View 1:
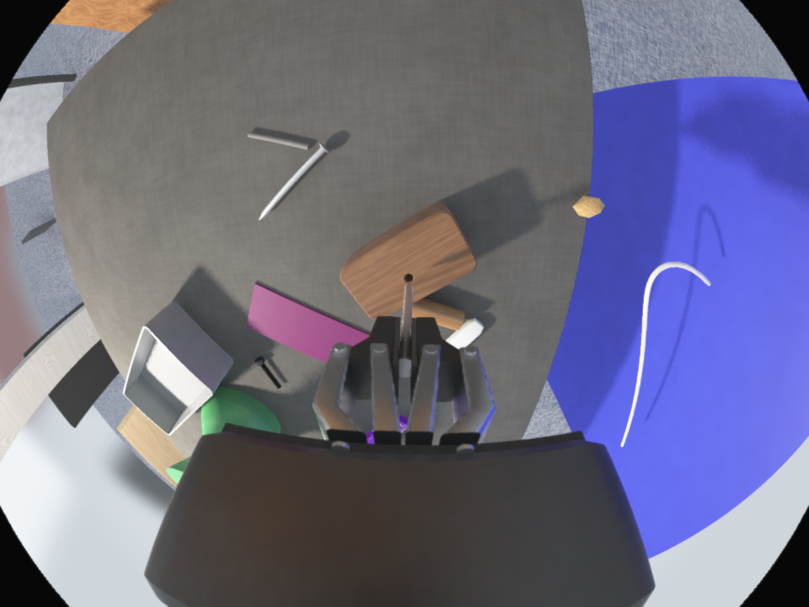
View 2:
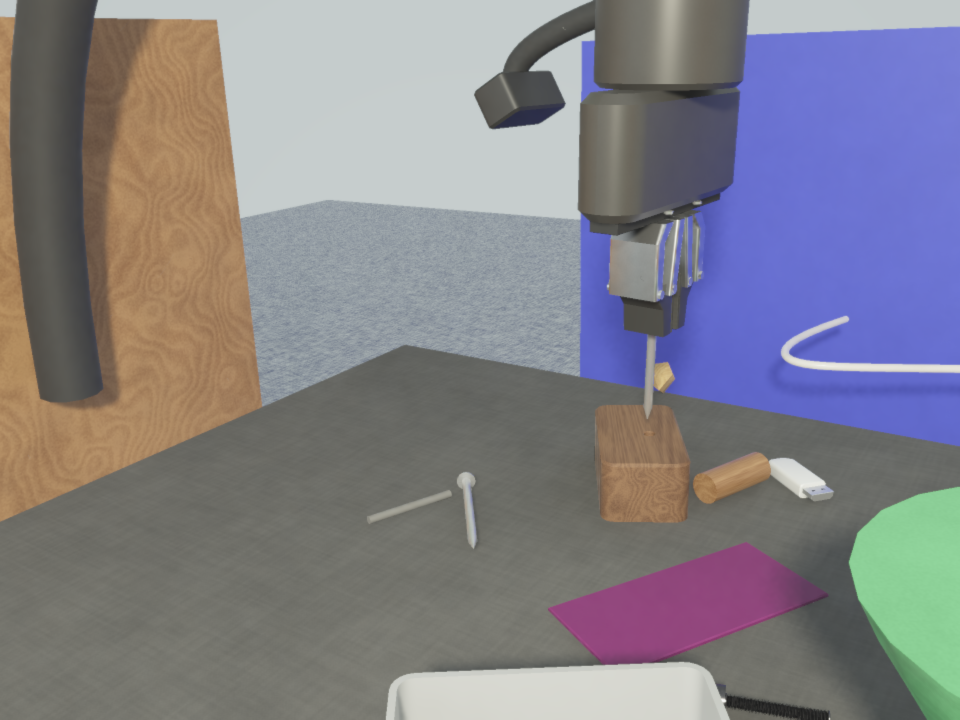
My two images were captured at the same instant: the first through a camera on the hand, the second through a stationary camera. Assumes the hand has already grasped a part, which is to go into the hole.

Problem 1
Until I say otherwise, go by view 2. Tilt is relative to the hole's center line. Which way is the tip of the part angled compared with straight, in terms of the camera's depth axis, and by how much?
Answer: Away from the camera, 2°
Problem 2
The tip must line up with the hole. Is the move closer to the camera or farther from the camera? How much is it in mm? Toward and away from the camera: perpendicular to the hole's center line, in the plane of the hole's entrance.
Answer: Closer, 0.7 mm
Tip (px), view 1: (409, 281)
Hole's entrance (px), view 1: (409, 278)
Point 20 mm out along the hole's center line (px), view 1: (409, 291)
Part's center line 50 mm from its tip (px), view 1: (406, 328)
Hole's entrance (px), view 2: (649, 433)
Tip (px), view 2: (647, 418)
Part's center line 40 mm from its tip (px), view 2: (651, 353)
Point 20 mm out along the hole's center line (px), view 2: (650, 401)
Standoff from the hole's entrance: 8.9 mm
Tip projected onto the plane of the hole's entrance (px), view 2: (646, 433)
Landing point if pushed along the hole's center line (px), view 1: (409, 276)
